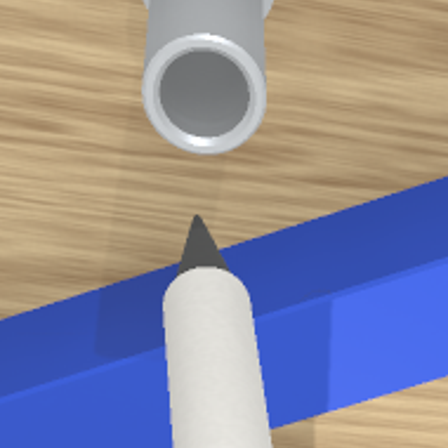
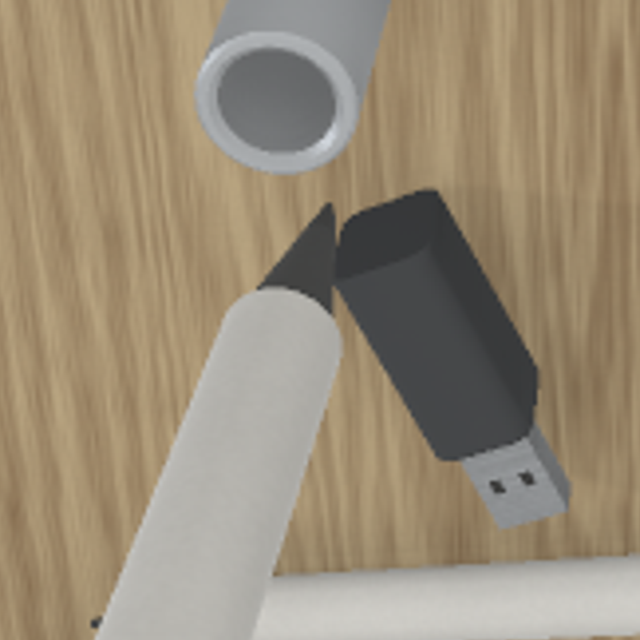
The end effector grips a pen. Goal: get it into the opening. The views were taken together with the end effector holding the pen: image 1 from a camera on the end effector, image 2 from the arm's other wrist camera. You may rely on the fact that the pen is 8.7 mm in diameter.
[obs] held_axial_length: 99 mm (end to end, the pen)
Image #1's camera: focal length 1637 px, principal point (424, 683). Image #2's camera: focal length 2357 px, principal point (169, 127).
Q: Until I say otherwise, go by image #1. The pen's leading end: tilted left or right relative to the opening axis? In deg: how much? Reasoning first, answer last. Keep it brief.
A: Leading end at (197, 218)
30 mm back along its center line: (213, 366)
If it were straight, that would be at (192, 370)
The difference has a component of 20.6 px right
At about 10.68 px/mm, that's 20.6 / 10.68 = 1.9 mm
Its tail end leans asin(1.9 / 30) = 4° that way, so its leading end points left
Answer: Left, 4 deg

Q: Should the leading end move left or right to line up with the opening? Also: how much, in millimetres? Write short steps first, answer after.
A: Leading end at (197, 218), opening at (204, 97)
Gap along the axis ≈ 15.1 mm
Pushed straight in, it lands at (198, 155)
Its miss has a component of 4.3 px left
Scale that way ≈ 8.94 px/mm
Offset = 4.3 / 8.94 = 0.5 mm
Answer: Right, 0.5 mm

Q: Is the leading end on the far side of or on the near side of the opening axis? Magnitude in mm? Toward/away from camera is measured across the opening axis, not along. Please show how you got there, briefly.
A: Image #1: leading end at (197, 218), opening at (204, 97)
Image #2: leading end at (329, 208), opening at (275, 106)
Let g be the gap along the axis, d the offset away from image #1's camera, and s the offset to the right in image #1
s ≈ -0.5 mm
In image #1 it looks 12.4 mm out along the axis: 0.4 g + 0.92 d = 12.4
In image #2 it looks 6.1 mm out along the axis: 0.54 g - 0.36 d - 0.76 s = 6.1
Solving: g = 15.2 mm, d = 6.9 mm
Answer: Far side, 6.9 mm

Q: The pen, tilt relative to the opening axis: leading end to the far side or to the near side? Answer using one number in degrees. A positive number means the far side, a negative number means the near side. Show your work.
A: If it were straight, the pen would be seen about 27° from end-on
It's seen about 27° from end-on
Its tail end leans 27 - 27 = 0°
Answer: 0
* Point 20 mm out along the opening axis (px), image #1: (202, 180)
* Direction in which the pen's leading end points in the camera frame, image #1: [-0.15, -0.67, 0.72]
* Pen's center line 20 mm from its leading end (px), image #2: (278, 350)
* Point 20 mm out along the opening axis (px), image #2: (229, 242)
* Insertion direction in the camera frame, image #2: [0.21, -0.52, 0.83]
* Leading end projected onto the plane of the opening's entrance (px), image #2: (357, 107)

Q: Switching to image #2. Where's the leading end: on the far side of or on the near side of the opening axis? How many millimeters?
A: Near side, 2.3 mm

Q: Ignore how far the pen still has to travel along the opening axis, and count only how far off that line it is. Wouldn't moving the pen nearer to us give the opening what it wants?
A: No
